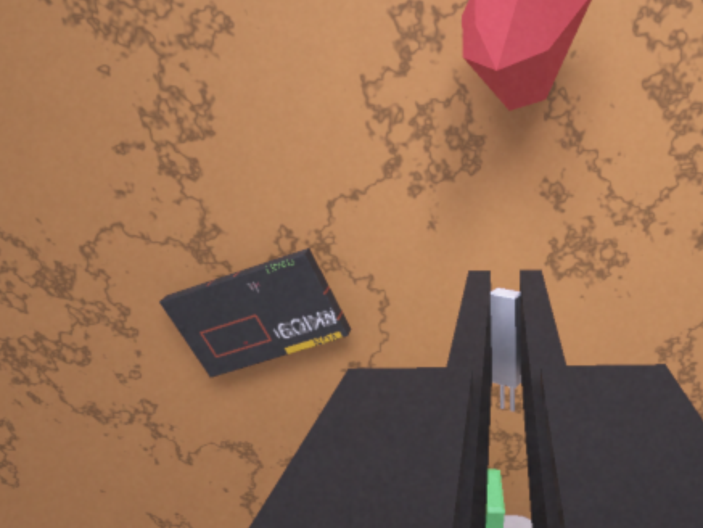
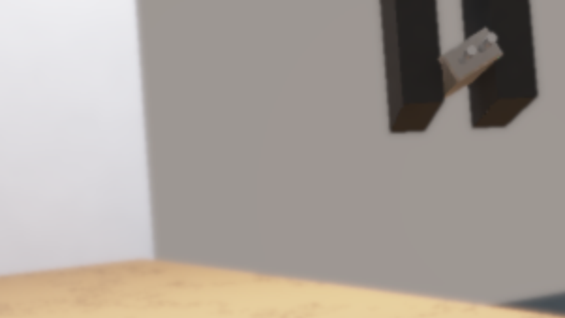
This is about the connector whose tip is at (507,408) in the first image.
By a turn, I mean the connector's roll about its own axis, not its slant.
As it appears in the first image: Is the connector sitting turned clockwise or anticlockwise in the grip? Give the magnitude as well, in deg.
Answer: Clockwise, 29°
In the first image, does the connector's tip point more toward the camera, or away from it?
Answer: Away
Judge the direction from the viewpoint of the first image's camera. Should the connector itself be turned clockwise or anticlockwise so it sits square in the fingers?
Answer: Anticlockwise
